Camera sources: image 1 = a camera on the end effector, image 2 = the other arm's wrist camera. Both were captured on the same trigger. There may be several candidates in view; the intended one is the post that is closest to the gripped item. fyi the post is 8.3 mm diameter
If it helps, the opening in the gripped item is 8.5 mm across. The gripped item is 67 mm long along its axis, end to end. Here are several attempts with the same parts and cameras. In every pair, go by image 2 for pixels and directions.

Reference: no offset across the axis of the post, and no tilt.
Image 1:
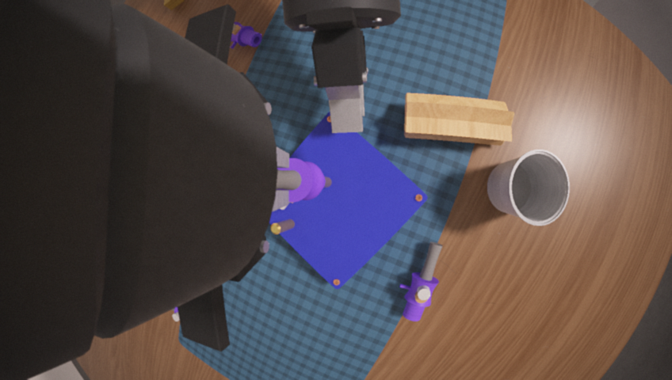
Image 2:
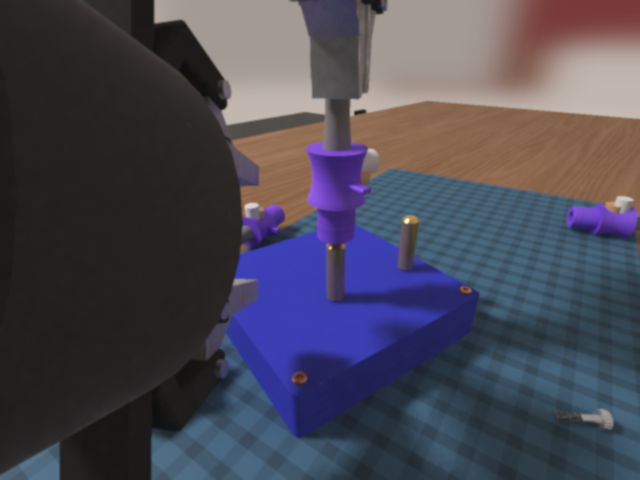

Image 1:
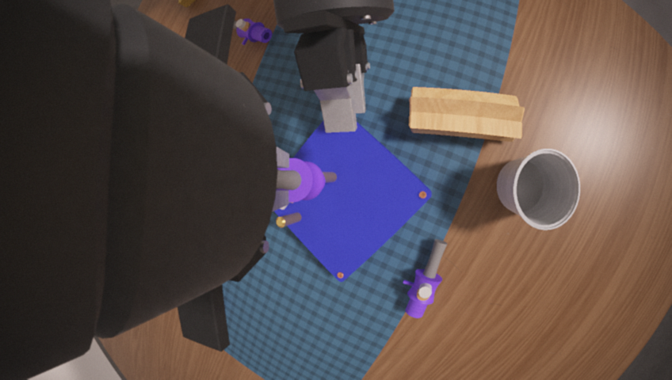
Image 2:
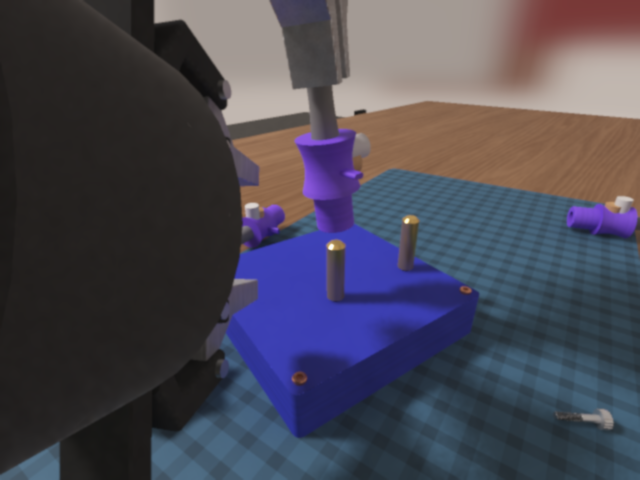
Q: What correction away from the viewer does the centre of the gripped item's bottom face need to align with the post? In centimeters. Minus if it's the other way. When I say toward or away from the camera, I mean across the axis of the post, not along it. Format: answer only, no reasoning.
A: -0.26
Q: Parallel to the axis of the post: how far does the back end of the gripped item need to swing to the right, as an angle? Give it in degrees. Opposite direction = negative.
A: 7
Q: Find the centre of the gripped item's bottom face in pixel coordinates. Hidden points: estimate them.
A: (335, 224)
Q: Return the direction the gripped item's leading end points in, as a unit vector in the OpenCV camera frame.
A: [0.12, 0.86, 0.49]

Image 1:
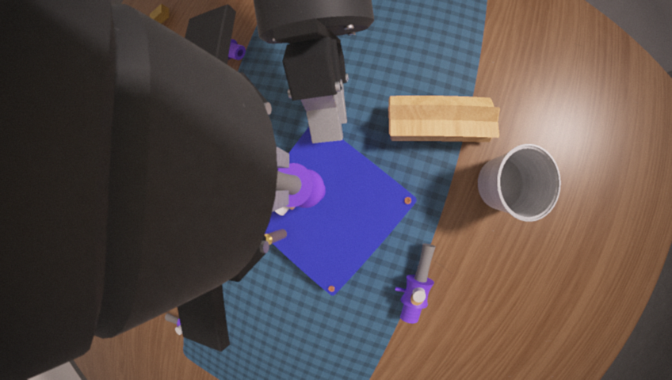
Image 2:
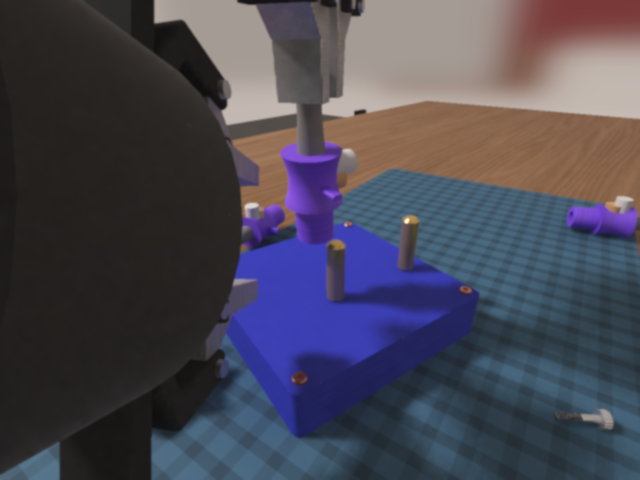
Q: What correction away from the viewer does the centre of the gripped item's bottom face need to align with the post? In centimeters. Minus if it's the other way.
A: -0.24
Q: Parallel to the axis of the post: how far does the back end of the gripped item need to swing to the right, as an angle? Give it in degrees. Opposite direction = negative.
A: 1
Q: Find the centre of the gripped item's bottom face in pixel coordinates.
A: (315, 234)
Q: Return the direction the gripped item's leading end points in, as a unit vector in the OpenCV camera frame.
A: [0.03, 0.83, 0.56]

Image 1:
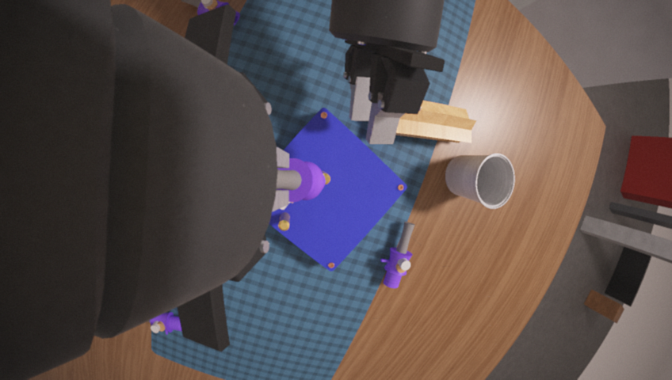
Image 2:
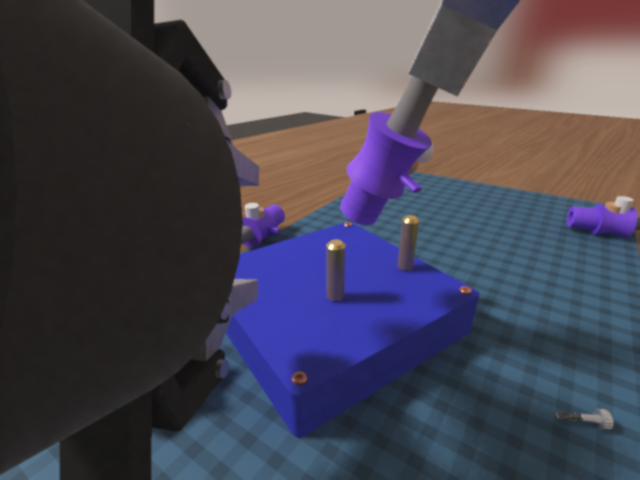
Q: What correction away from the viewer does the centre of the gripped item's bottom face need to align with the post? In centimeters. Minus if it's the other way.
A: 0.17
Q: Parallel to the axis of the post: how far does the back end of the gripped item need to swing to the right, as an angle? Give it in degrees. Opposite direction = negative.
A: -21
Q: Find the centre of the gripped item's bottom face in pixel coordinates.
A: (358, 212)
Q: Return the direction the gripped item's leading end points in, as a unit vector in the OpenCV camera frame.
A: [-0.33, 0.71, 0.63]
